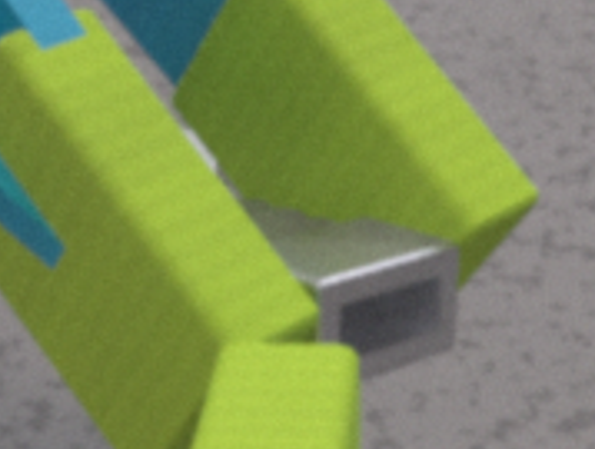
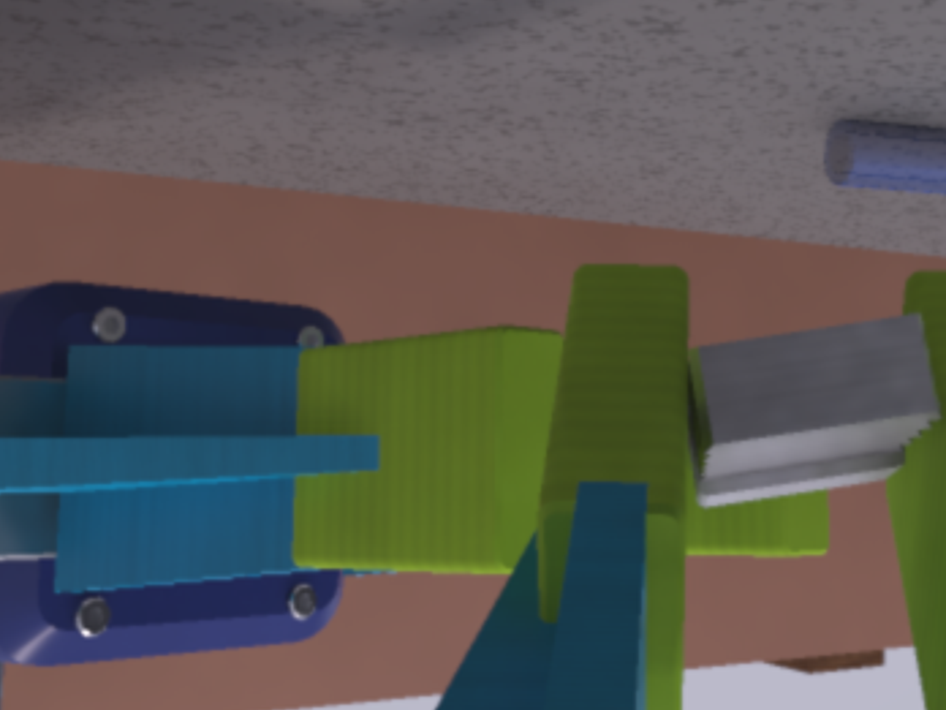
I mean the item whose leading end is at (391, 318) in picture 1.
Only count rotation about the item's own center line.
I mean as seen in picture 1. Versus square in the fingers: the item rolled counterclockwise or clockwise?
clockwise
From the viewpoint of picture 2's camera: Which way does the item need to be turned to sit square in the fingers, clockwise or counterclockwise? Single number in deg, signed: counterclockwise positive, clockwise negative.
-10
